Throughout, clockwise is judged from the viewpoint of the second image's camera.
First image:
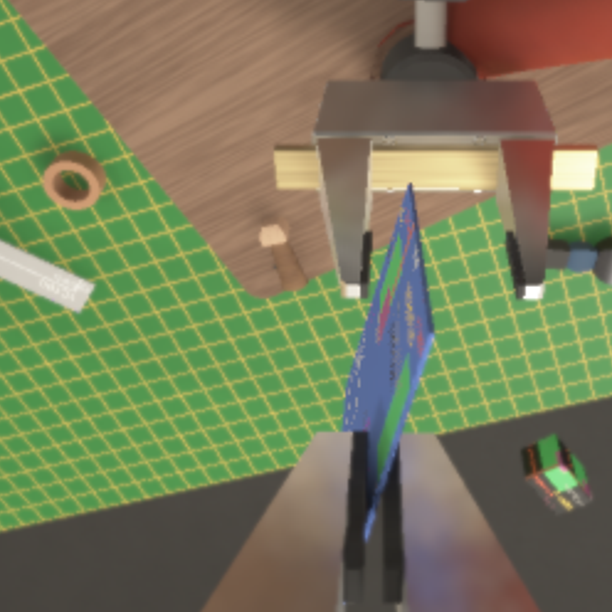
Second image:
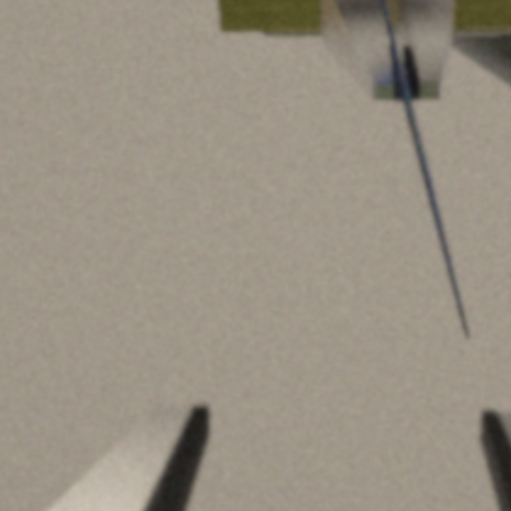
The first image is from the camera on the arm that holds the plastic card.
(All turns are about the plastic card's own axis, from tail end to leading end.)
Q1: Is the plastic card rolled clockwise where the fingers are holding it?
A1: No
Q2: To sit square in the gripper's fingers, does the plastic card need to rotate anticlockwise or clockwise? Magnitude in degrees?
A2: Clockwise, 15.2 degrees
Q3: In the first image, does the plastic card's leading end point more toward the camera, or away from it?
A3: Away
